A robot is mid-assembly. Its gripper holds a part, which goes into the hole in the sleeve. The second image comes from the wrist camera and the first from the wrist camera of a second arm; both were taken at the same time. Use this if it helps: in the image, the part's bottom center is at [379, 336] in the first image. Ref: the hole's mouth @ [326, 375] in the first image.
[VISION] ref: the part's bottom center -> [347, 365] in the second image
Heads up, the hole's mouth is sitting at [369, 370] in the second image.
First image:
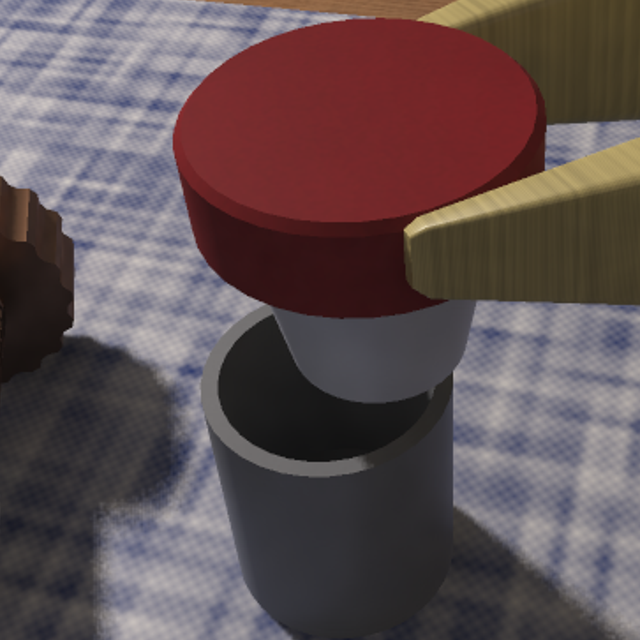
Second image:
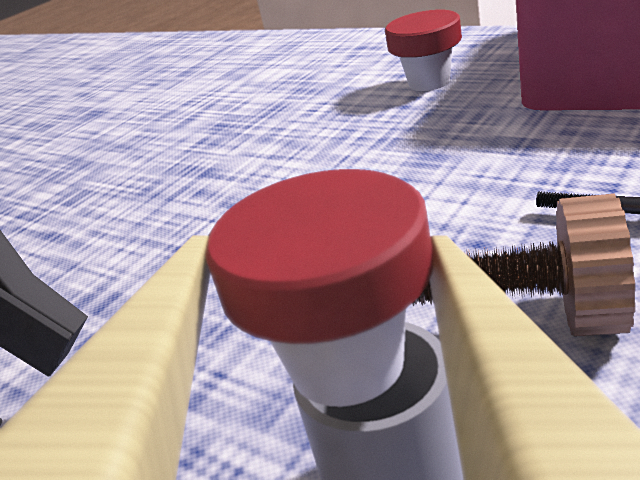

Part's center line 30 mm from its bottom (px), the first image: [360, 142]
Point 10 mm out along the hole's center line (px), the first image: [320, 321]
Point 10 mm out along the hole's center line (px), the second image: [361, 334]
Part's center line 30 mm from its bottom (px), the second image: [317, 239]
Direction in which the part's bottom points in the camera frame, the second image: [0.20, 0.84, 0.50]
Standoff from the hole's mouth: 0.82 cm
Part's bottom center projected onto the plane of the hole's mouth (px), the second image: [354, 394]
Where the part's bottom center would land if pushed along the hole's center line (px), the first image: [382, 380]
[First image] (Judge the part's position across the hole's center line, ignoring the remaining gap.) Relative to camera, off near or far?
Near
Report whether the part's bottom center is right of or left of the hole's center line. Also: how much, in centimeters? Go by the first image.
Right, 0.72 cm
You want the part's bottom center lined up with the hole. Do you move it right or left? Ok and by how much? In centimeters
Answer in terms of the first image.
Left, 0.72 cm
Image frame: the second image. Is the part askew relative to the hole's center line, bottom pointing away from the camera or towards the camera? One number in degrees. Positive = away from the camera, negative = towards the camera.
-1
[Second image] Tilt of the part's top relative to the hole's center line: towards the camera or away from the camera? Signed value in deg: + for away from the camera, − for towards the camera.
1
